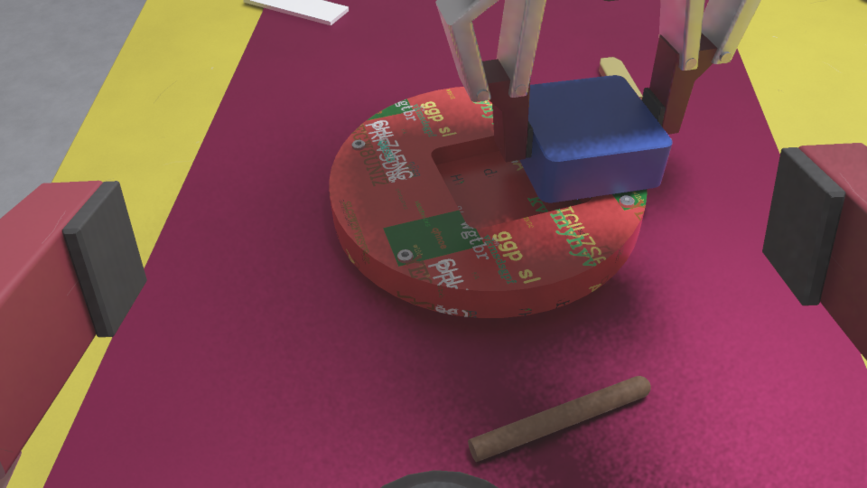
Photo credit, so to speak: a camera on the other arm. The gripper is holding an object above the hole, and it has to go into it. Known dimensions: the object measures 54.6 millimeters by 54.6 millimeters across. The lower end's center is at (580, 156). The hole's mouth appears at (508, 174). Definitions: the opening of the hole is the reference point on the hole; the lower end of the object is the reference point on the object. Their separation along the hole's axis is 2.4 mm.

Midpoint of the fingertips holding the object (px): (586, 136)
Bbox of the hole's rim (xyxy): [427, 125, 596, 231]
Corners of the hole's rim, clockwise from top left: (427, 150), (541, 125), (596, 200), (470, 231)
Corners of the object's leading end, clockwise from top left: (504, 129), (612, 115), (662, 186), (542, 204)
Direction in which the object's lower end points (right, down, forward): [-0.02, 0.72, 0.70]
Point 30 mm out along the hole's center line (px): (512, 117)
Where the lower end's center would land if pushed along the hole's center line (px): (579, 161)
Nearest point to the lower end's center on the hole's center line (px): (508, 169)
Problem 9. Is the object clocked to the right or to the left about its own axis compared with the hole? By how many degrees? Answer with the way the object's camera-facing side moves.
4.7° left
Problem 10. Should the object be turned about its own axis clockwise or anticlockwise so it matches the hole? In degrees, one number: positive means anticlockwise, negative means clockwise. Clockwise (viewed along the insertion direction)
4.7
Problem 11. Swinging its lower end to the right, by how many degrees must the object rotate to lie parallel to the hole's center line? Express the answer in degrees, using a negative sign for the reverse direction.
2.1
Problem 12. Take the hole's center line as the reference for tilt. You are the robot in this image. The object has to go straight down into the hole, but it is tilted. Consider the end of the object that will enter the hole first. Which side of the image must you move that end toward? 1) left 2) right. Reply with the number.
2
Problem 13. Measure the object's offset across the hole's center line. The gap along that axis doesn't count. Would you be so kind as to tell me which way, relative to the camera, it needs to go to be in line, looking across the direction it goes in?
Toward the camera
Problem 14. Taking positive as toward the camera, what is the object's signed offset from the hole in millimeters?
-13.4 mm
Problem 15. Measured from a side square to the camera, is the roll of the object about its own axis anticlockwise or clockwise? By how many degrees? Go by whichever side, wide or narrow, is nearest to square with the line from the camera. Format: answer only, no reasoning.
27.6° anticlockwise
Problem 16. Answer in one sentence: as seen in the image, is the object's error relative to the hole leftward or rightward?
Its error is rightward.
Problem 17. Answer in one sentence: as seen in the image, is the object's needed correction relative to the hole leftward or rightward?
Its needed correction is leftward.
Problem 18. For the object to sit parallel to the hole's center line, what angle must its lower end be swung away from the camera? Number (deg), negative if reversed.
1.1
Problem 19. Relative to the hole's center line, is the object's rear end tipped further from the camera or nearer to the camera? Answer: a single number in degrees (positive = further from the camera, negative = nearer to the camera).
1.1
